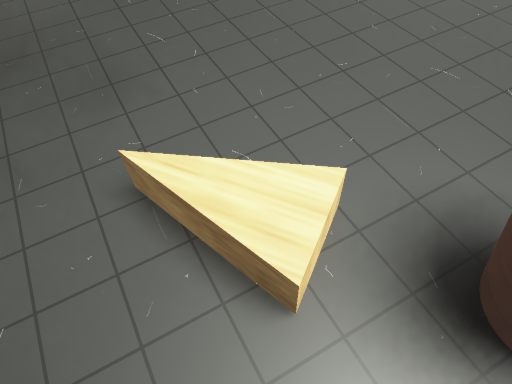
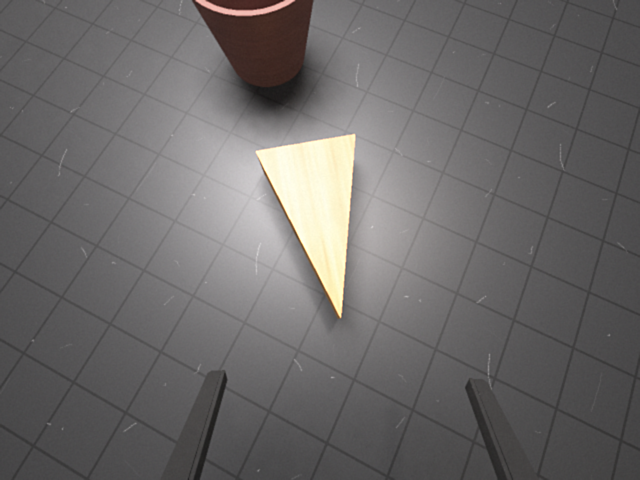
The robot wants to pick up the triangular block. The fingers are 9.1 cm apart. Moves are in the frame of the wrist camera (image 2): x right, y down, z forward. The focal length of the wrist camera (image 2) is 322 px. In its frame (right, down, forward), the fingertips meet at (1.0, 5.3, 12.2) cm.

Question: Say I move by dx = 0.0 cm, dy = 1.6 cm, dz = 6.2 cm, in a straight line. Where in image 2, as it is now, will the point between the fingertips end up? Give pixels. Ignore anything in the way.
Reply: (337, 360)

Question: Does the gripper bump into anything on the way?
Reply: No.

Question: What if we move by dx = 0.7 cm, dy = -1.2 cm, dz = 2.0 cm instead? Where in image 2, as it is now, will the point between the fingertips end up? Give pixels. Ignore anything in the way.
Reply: (359, 331)

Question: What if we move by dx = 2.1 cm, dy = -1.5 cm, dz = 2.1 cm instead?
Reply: (389, 324)
